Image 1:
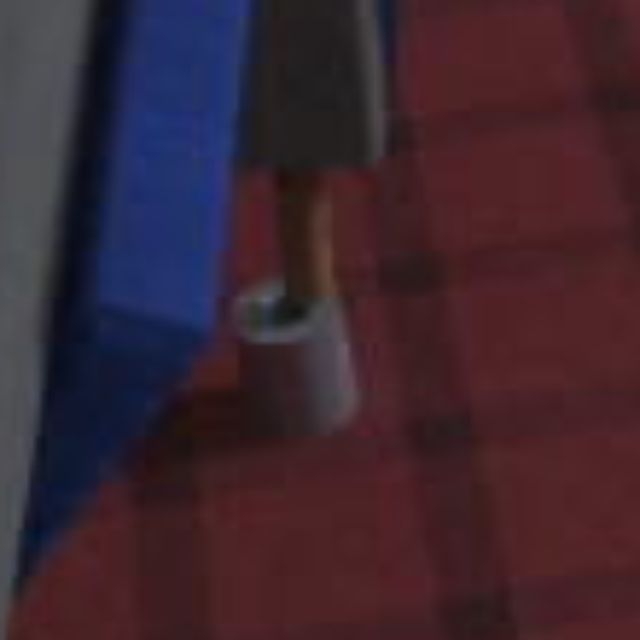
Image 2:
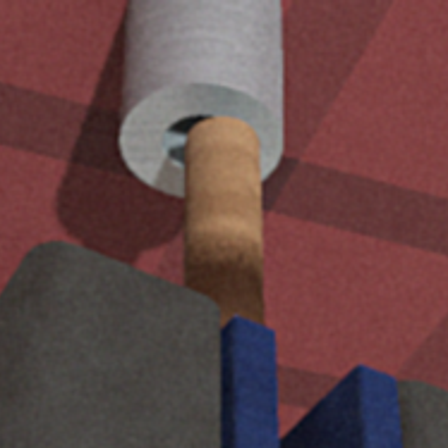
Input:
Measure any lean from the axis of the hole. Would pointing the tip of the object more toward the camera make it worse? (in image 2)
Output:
No
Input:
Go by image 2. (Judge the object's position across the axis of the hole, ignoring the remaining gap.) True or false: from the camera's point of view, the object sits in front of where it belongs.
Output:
True
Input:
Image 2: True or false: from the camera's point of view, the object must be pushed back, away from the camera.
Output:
True
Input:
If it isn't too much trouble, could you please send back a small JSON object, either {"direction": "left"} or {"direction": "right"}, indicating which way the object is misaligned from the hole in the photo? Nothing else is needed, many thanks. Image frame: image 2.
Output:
{"direction": "right"}
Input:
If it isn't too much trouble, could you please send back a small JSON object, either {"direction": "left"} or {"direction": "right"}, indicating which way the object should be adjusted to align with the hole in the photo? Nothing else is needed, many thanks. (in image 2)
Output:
{"direction": "left"}
